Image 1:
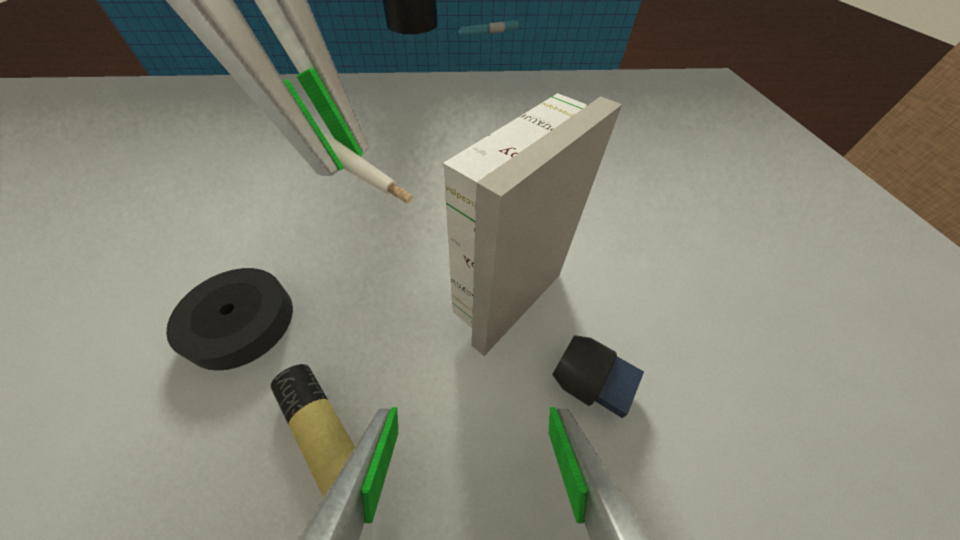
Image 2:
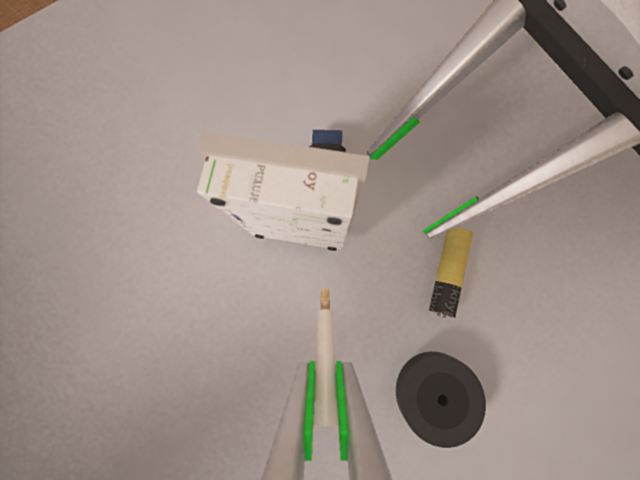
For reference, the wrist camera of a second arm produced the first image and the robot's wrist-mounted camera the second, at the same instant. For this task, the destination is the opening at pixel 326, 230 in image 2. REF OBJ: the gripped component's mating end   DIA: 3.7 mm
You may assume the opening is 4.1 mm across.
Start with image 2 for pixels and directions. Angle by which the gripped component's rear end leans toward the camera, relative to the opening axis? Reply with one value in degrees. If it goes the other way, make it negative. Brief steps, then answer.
If it were straight, the gripped component would be seen about 89° from end-on
It's seen about 78° from end-on
Its rear end leans 89 - 78 = 11° toward the camera, so its tip points away from the camera
Answer: 11

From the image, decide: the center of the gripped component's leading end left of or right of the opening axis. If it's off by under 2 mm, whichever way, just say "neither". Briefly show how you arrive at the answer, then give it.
Tip at (325, 289), opening at (326, 230)
Gap along the axis ≈ 24.2 mm
Pushed straight in, it lands at (334, 233)
Its miss has a component of 8.6 px right
Scale that way ≈ 2.36 px/mm
Offset = 8.6 / 2.36 = 3.6 mm
Answer: Right

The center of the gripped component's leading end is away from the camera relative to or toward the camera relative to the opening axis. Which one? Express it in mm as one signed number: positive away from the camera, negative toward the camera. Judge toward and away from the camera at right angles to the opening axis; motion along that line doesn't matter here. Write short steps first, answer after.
Image 2: tip at (325, 289), opening at (326, 230)
Image 1: tip at (409, 199), opening at (465, 218)
Let g be the gap along the axis, d the offset away from image 2's camera, and s the offset to the right in image 2
s ≈ 3.6 mm
In image 2 it looks 24.4 mm out along the axis: 0.98 g + 0.21 d = 24.4
In image 1 it looks 20.6 mm out along the axis: 0.87 g - 0.4 d + 0.29 s = 20.6
Solving: g = 24.1 mm, d = 3.6 mm
Answer: 3.6

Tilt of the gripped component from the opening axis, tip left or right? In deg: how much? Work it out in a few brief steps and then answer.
Tip at (325, 289)
30 mm back along its center line: (325, 369)
If it were straight, that would be at (312, 365)
The difference has a component of 12.8 px right
At about 2.6 px/mm, that's 12.8 / 2.6 = 4.9 mm
Its rear end leans asin(4.9 / 30) = 9° that way, so its tip points left
Answer: 9 deg left
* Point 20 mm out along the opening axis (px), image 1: (423, 191)
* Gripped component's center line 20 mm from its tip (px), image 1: (366, 172)
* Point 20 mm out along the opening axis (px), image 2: (318, 277)
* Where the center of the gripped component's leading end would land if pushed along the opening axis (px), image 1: (457, 232)
